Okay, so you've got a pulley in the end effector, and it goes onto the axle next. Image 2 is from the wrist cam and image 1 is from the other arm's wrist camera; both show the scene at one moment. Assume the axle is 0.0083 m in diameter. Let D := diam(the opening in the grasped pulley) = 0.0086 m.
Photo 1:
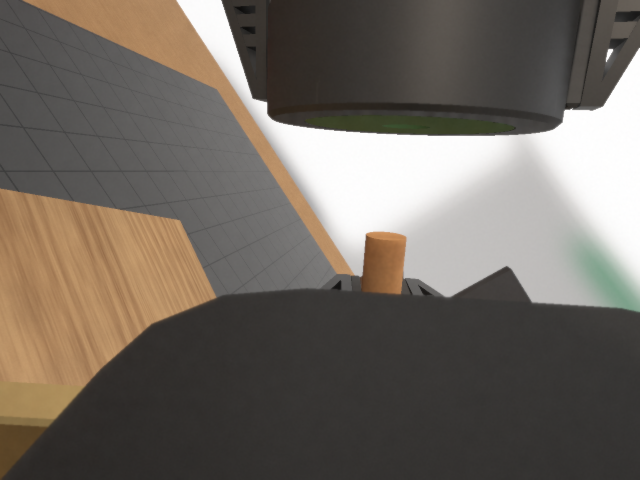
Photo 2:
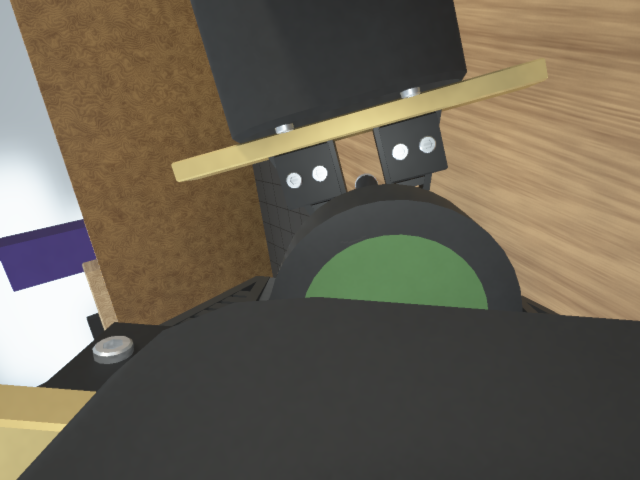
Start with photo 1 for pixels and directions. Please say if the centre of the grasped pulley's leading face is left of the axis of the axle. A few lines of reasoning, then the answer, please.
Leading end at [405, 126], axle at [386, 235]
Gap along the axis ≈ 21.2 mm
Pushed straight on, it lands at [394, 240]
Its miss has a component of 9.3 px right
Scale that way ≈ 5.1 px/mm
Offset = 9.3 / 5.1 = 1.8 mm
=> no
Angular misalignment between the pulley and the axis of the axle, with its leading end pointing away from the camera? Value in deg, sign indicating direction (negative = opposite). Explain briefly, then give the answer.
Leading end at [405, 126]
10 mm back along its center line: [410, 68]
If it were straight, that would be at [411, 67]
The difference has a component of 0.2 px away from the camera
At about 1.17 px/mm, that's 0.2 / 1.17 = 0.2 mm
Its tail end leans asin(0.2 / 10) = 1° that way, so its leading end points toward the camera
=> -1
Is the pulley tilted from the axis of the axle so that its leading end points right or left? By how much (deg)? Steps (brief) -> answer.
Leading end at [405, 126]
10 mm back along its center line: [410, 68]
If it were straight, that would be at [411, 67]
The difference has a component of 1.0 px left
At about 5.75 px/mm, that's 1.0 / 5.75 = 0.2 mm
Its tail end leans asin(0.2 / 10) = 1° that way, so its leading end points right
=> 1° right
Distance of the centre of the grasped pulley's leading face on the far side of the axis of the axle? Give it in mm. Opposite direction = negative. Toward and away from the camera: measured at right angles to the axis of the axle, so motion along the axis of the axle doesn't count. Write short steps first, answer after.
Photo 1: leading end at [405, 126], axle at [386, 235]
Photo 2: leading end at [385, 287], axle at [386, 269]
Let g be the gap along the axis, d the offset away from photo 1's camera, and s the offset to the right in photo 1
s ≈ 1.8 mm
In photo 1 it looks 20.0 mm out along the axis: 0.98 g + 0.2 d = 20.0
In photo 2 it looks 3.9 mm out along the axis: 0.37 g + 0.92 d - 0.13 s = 3.9
Solving: g = 21.2 mm, d = -4.0 mm
=> -4.0
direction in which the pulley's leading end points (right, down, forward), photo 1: [-0.05, 0.98, 0.20]
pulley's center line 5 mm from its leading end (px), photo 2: [387, 296]
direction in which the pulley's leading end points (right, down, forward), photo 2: [0.02, -0.31, 0.95]
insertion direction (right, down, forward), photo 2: [0.04, -0.29, 0.96]
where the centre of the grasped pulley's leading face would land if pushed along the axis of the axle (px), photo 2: [379, 257]
